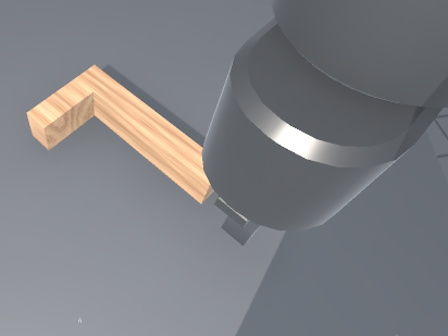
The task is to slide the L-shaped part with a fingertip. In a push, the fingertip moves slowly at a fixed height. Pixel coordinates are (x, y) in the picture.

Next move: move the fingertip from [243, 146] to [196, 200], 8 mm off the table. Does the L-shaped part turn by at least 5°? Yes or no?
Yes
